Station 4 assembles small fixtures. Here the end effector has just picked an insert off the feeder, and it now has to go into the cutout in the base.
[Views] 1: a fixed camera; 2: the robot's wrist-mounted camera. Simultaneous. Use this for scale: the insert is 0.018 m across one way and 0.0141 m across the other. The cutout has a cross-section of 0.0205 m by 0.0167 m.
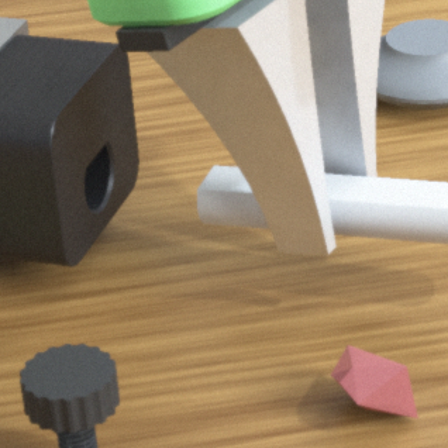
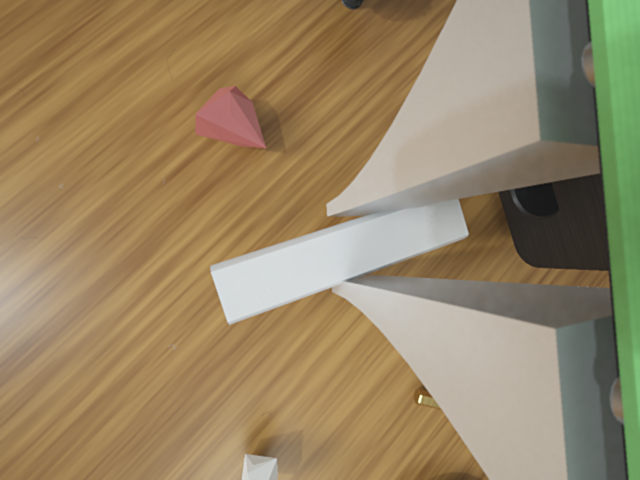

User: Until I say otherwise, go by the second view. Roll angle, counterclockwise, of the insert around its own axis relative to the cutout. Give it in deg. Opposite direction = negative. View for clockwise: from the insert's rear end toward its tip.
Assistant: -2

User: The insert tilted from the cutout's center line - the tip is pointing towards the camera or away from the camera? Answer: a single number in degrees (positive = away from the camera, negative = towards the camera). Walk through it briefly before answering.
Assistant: If it were straight, the insert would be seen about 57° from end-on
It's seen about 55° from end-on
Its rear end leans 57 - 55 = 2° towards the camera, so its tip points away from the camera
Answer: +2

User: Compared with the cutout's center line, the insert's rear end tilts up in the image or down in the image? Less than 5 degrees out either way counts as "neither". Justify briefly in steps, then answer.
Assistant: Tip at [453, 214]
50 mm back along its center line: [320, 260]
If it were straight, that would be at [318, 258]
The difference has a component of 2.4 px down in the image
At about 3.17 px/mm, that's 2.4 / 3.17 = 0.8 mm
Its rear end leans asin(0.8 / 50) = 1° that way, so its tip points up in the image
Answer: neither
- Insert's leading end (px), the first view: [207, 192]
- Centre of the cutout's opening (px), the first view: [99, 176]
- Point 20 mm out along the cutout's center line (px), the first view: [163, 183]
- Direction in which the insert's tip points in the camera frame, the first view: [-0.94, -0.08, 0.32]
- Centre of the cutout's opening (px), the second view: [534, 190]
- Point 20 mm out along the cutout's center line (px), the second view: [489, 205]
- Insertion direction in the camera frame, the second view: [0.93, -0.29, 0.20]
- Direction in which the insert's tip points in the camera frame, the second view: [0.92, -0.30, 0.23]
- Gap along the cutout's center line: 33.9 mm
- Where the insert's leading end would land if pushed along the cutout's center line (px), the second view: [531, 189]
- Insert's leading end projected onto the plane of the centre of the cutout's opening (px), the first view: [99, 180]

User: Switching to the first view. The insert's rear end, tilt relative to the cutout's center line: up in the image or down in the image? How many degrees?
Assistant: Up, 2 degrees
